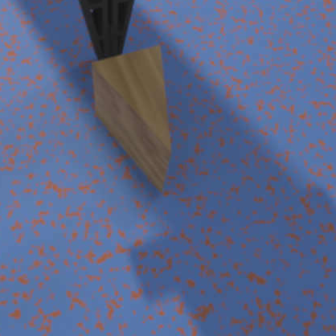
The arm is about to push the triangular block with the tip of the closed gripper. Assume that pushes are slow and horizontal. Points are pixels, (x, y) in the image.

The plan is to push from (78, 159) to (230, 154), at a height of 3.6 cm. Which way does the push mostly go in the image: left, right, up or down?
right

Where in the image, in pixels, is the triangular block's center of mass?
(138, 111)

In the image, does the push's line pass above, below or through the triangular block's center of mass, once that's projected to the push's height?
Below it

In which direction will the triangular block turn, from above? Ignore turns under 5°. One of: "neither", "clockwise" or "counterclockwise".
counterclockwise
